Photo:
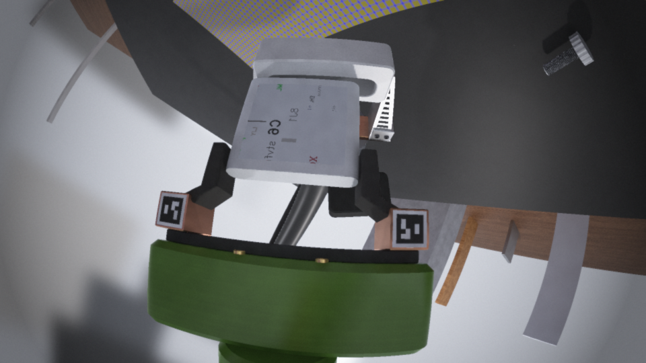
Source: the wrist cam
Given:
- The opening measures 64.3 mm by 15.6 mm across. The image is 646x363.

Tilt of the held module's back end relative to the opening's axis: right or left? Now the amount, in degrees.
left, 1°
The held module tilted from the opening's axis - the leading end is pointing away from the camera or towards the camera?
away
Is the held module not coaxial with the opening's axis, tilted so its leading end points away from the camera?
yes
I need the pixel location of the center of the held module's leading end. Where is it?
[304, 86]
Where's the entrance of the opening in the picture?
[321, 85]
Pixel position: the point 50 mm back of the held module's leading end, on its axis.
[291, 165]
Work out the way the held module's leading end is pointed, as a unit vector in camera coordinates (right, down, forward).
[0.08, -0.93, 0.35]
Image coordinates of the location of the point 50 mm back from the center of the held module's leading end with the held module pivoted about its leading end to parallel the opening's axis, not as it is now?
[294, 166]
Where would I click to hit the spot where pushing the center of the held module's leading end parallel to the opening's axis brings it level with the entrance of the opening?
[304, 83]
